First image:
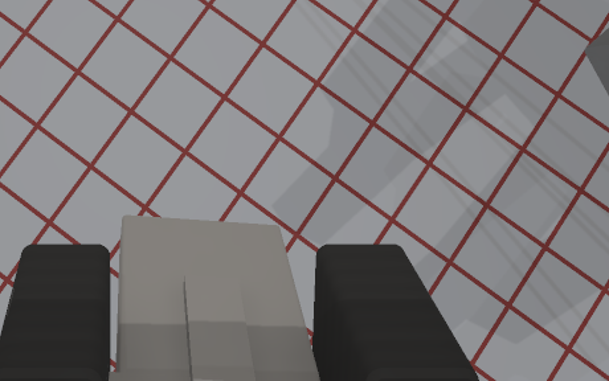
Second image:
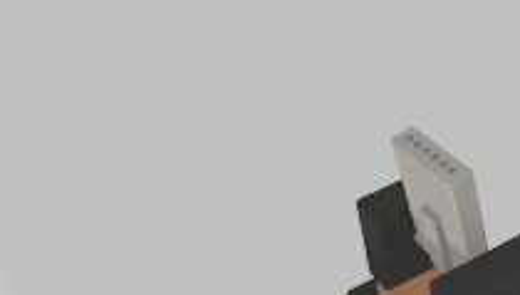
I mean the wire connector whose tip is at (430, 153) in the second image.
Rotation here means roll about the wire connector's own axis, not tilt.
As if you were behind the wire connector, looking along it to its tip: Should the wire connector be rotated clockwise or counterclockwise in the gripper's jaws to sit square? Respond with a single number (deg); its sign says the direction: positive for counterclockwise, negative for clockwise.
4

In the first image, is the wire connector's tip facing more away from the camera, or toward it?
Away

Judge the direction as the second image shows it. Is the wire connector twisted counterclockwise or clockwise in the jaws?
Counterclockwise

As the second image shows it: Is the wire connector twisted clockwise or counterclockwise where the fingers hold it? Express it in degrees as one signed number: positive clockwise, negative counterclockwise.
-4
